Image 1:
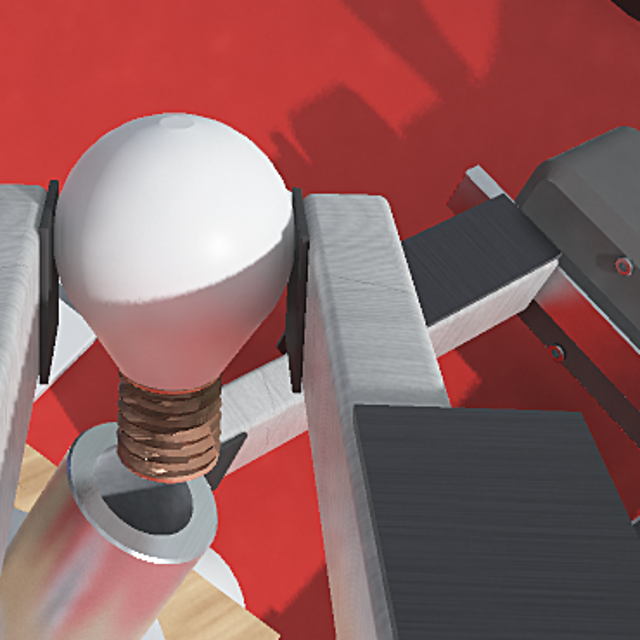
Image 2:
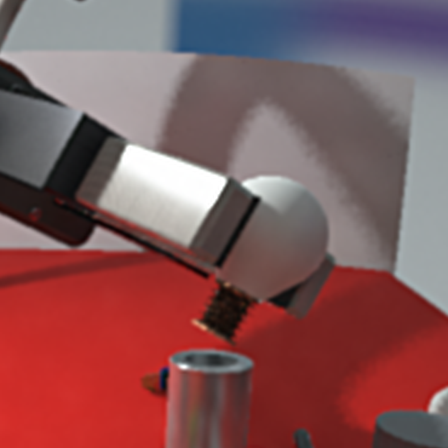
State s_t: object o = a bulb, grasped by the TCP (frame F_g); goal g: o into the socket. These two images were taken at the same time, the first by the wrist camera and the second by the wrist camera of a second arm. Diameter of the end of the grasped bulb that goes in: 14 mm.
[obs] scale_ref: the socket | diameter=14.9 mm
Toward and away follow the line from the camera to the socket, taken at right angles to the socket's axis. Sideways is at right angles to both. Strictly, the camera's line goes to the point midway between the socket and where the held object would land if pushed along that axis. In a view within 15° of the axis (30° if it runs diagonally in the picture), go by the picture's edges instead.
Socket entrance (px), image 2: [211, 359]
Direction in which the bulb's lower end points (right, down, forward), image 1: [-0.02, 0.96, 0.27]
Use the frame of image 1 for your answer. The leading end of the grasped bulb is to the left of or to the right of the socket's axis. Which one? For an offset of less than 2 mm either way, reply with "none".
none
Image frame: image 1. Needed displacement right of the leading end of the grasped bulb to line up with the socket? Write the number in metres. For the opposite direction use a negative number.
-0.0001
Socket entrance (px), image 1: [144, 488]
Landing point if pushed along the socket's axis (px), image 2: [211, 359]
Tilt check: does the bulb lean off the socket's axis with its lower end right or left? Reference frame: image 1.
Right
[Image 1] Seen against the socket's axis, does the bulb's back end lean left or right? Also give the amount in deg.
Left, 27.5 degrees
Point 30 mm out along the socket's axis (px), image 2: [219, 251]
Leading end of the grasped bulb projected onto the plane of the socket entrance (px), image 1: [144, 488]
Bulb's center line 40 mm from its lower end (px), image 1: [175, 176]
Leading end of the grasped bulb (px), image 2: [213, 334]
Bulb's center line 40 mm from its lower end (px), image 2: [285, 207]
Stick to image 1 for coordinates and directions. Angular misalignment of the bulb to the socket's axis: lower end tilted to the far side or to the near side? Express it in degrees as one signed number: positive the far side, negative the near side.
-1.2
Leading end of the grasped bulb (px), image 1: [168, 454]
